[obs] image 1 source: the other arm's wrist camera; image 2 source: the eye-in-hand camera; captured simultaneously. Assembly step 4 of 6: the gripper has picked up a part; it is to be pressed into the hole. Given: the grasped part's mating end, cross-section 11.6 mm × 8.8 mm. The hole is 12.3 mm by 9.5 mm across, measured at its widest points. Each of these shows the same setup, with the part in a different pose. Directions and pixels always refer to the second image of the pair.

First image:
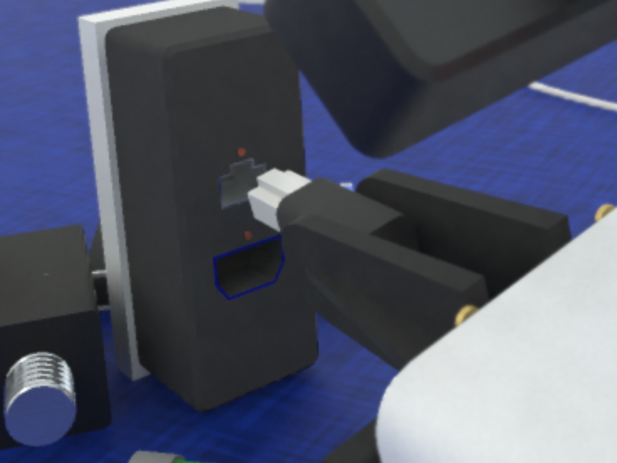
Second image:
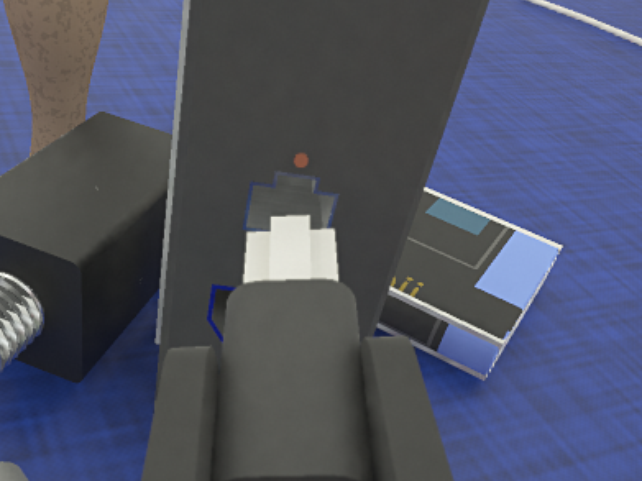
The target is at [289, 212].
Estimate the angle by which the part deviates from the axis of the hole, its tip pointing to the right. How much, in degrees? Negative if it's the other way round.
2
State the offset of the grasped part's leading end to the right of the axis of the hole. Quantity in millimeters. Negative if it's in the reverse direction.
0
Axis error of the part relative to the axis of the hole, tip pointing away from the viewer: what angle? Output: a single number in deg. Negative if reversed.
0
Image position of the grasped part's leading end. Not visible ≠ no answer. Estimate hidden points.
[291, 250]

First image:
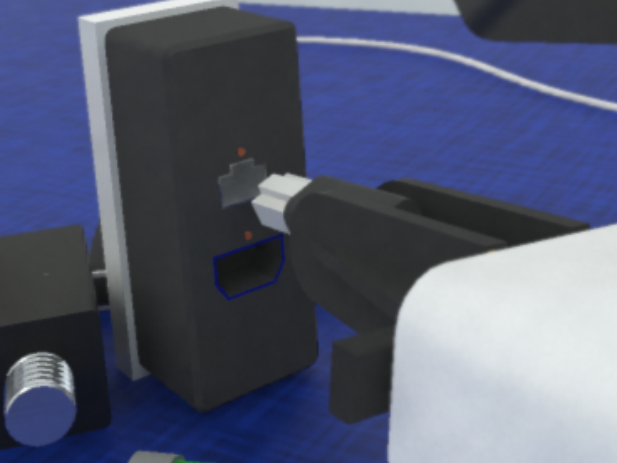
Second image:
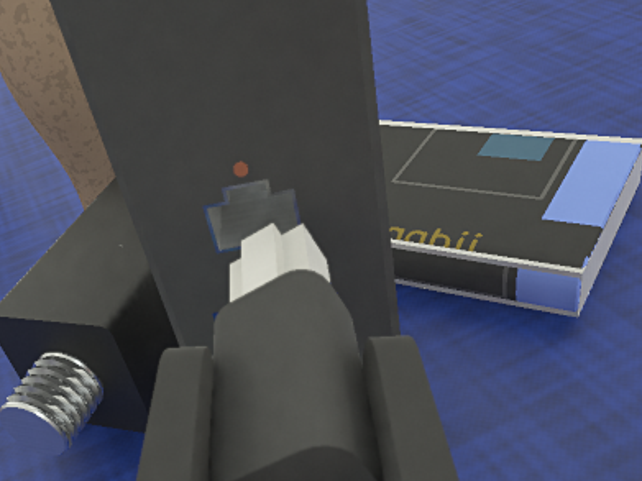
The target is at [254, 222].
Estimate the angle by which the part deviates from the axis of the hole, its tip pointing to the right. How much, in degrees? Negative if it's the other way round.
-1
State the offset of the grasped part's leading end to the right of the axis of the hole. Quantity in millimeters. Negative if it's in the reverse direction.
3
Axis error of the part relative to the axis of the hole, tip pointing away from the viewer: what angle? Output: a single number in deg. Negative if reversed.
4
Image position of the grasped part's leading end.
[278, 261]

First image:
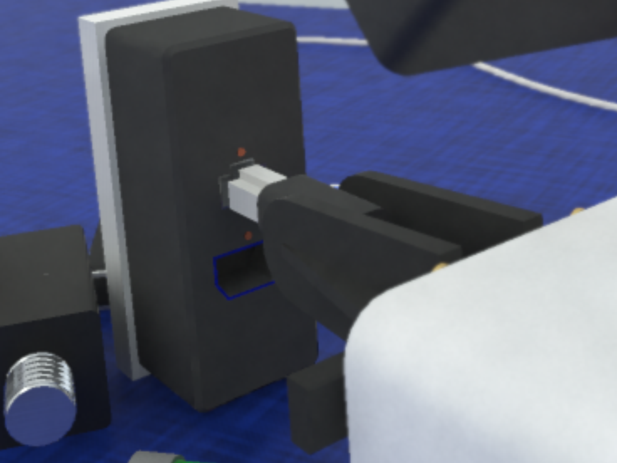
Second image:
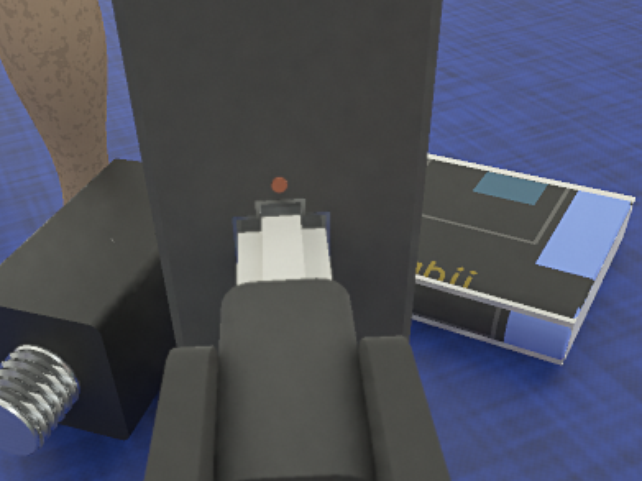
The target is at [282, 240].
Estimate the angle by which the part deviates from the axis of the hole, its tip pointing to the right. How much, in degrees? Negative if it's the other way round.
0
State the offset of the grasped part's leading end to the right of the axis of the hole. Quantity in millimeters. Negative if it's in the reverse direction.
0
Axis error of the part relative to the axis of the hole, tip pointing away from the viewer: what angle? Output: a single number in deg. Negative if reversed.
0
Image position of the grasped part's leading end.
[282, 250]

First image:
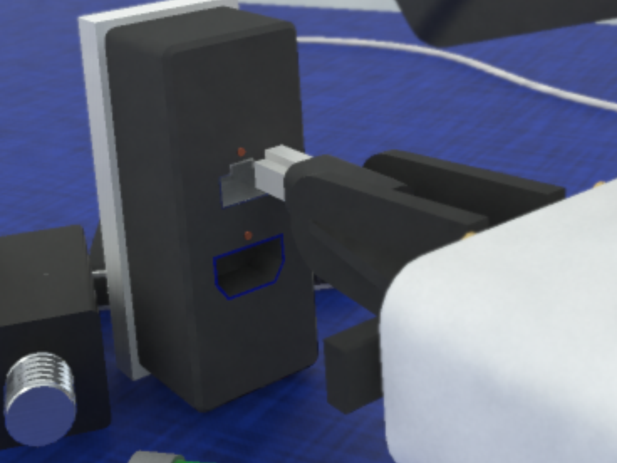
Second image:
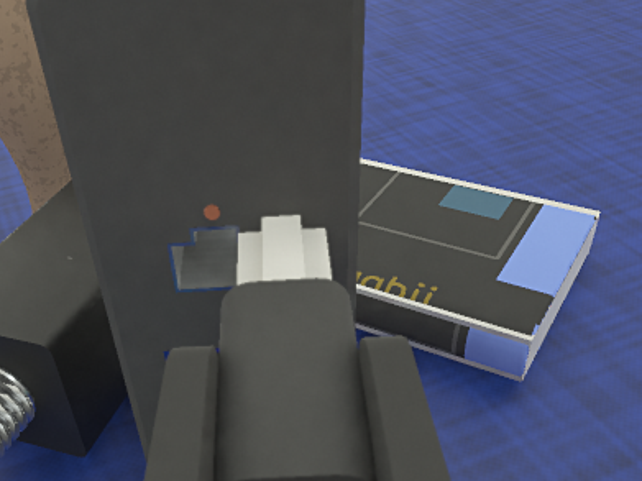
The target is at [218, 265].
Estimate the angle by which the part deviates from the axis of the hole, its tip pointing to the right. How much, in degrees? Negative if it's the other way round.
0
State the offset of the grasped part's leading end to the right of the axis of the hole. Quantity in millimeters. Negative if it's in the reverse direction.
9
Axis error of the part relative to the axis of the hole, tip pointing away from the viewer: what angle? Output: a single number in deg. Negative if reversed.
0
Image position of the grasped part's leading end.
[282, 250]

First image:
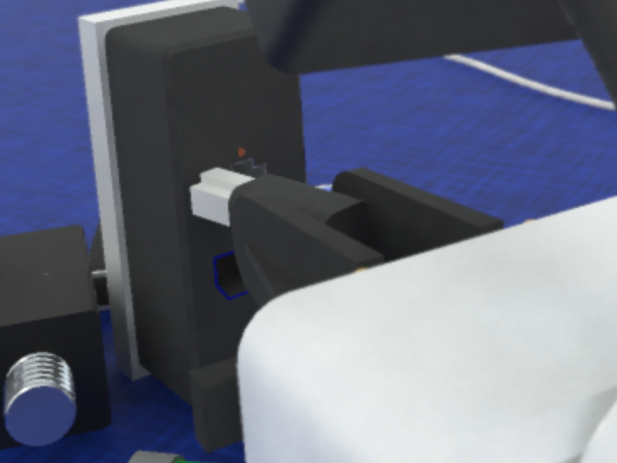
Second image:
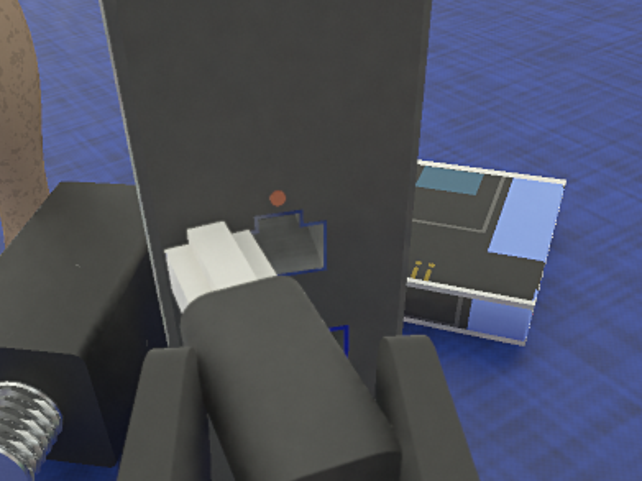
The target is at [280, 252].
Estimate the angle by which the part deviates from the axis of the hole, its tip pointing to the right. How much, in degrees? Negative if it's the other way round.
-9
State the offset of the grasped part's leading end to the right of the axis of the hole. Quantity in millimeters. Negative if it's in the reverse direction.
-10
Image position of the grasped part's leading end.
[209, 259]
